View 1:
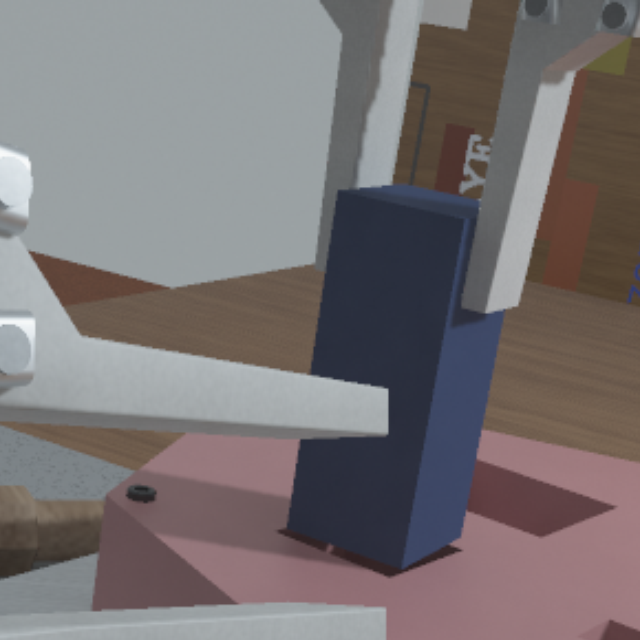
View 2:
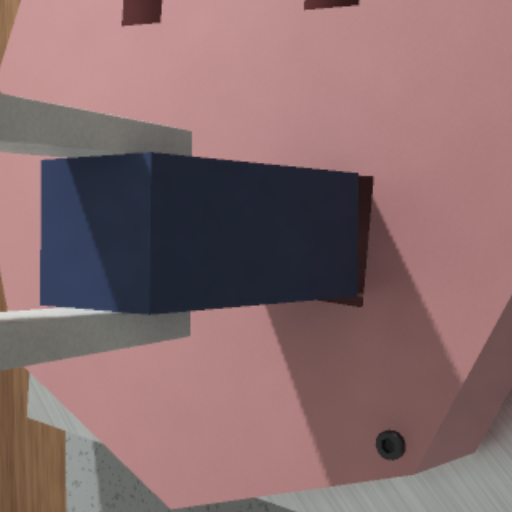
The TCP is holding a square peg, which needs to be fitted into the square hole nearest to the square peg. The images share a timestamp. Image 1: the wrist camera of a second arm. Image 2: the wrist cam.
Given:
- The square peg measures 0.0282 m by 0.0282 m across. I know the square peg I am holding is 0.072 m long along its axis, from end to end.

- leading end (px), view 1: (374, 533)
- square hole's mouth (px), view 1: (369, 540)
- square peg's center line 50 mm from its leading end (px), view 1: (413, 308)
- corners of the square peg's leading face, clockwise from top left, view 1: (286, 528), (351, 500), (460, 537), (401, 569)
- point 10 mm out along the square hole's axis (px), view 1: (377, 497)
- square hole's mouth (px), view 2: (311, 236)
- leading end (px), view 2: (304, 234)
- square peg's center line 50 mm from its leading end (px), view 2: (170, 233)
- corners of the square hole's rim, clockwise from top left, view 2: (265, 170), (373, 176), (362, 307), (255, 290)
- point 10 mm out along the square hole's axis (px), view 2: (287, 236)
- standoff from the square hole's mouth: 1.7 mm
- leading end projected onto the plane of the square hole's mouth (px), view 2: (308, 234)
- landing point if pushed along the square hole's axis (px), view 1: (373, 540)
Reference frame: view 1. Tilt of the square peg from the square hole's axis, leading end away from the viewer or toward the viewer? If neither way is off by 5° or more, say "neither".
neither
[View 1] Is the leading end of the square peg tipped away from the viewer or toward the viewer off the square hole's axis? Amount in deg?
away, 1°
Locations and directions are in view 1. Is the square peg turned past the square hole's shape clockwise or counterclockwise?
counterclockwise
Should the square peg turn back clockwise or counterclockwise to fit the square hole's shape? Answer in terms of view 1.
clockwise
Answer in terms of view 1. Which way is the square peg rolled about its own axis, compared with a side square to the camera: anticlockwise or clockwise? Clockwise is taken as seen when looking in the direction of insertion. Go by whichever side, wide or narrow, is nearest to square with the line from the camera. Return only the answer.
clockwise
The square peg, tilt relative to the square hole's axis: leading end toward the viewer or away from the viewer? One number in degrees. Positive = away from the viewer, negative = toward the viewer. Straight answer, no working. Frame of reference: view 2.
1
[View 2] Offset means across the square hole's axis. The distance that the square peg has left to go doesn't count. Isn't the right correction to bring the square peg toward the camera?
Yes
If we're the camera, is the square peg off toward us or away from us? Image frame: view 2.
away from us
